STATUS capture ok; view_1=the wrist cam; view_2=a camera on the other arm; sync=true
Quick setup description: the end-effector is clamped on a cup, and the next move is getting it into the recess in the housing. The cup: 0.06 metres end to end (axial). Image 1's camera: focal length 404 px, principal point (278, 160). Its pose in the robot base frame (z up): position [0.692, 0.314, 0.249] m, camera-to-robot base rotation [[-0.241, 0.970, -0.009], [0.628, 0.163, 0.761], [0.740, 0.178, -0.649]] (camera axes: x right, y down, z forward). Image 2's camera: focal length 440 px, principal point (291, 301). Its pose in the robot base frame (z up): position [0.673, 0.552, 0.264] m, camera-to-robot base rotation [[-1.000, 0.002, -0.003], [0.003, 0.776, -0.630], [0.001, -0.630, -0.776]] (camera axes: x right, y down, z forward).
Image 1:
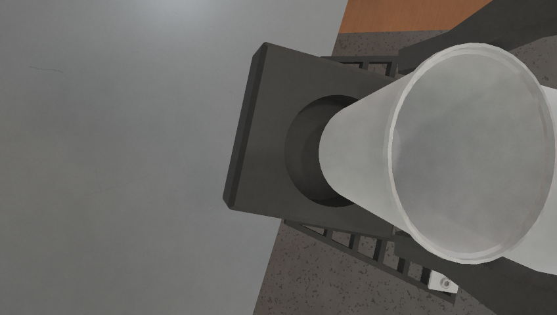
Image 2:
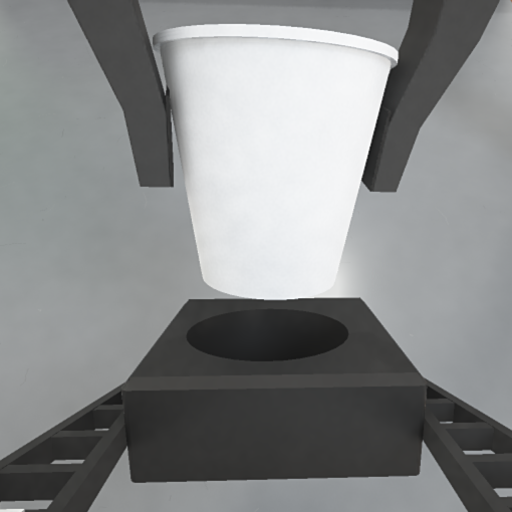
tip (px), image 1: (362, 152)
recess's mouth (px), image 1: (338, 151)
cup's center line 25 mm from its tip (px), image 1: (400, 153)
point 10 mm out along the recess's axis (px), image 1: (347, 152)
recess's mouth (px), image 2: (268, 330)
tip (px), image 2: (269, 275)
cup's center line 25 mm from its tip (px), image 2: (272, 191)
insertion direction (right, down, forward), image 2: [0.00, 0.97, 0.25]
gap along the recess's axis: 18.4 mm
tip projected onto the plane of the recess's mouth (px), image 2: (270, 333)
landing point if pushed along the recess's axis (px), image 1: (344, 151)
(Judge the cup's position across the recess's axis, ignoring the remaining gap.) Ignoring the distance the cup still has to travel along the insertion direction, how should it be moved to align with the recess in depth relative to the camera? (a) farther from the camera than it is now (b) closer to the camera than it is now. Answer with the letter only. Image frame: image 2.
a
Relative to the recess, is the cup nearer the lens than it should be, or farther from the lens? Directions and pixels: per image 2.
Nearer
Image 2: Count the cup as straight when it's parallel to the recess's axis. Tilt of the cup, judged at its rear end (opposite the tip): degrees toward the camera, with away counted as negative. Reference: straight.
7°
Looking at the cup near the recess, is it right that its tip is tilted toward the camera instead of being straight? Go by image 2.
No
